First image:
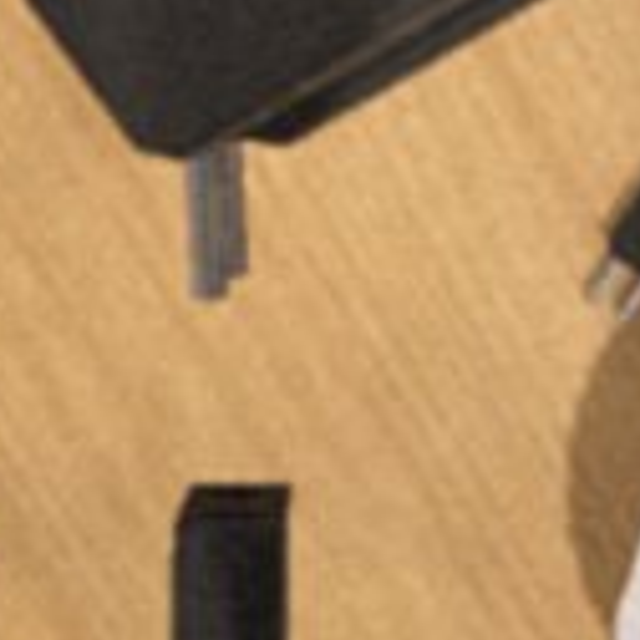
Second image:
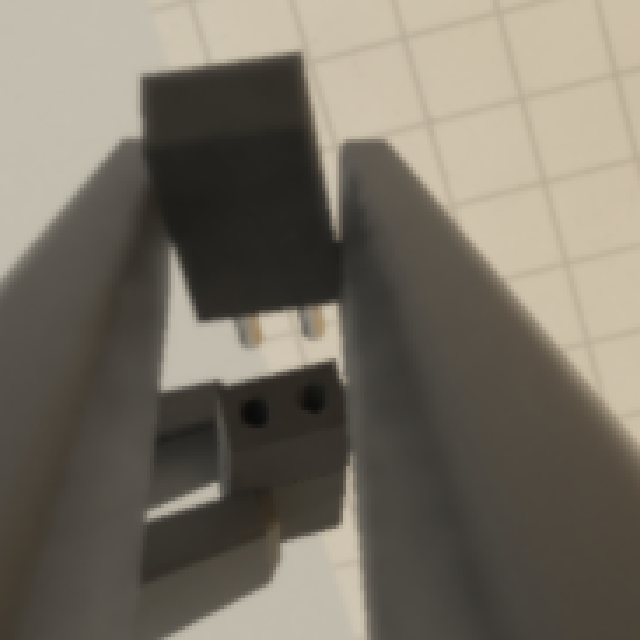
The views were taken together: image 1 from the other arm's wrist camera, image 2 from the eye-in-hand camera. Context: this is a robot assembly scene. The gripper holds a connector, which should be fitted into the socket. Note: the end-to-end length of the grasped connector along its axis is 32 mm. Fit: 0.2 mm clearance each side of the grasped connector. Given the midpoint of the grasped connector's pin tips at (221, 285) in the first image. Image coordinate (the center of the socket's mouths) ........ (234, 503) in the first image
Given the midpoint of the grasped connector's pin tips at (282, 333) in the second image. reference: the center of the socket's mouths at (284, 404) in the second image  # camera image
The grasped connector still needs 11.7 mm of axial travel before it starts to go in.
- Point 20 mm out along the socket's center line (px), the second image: (289, 291)
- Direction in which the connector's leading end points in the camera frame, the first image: [0.06, 0.99, 0.09]
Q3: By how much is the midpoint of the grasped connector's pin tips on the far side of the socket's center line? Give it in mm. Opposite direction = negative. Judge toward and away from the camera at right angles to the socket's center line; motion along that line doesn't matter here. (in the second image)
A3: 0.6
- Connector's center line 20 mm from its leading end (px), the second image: (248, 197)
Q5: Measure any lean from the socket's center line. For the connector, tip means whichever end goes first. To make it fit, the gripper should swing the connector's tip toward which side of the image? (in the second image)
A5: Left
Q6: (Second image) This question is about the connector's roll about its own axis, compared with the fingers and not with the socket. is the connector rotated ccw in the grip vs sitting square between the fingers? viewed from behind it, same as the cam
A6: yes
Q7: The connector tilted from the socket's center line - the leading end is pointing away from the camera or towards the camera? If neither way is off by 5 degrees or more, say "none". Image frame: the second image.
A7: none
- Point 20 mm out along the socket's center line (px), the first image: (237, 130)
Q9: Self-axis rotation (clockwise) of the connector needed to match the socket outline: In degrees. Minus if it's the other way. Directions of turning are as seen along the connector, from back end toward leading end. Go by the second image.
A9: -9
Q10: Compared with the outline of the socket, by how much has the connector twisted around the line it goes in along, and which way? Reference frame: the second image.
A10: Clockwise, 9°.
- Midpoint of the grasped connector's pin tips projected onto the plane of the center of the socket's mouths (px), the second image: (279, 396)
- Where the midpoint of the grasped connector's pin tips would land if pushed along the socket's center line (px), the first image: (219, 504)
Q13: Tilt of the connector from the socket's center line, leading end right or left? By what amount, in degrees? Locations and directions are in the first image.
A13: 4 degrees right
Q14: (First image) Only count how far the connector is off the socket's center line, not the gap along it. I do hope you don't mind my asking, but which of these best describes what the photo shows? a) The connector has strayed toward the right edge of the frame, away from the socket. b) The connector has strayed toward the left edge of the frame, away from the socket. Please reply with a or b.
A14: b
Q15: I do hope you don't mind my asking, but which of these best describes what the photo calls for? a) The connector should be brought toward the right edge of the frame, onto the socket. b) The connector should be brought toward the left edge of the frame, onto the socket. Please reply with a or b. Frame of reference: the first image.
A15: a
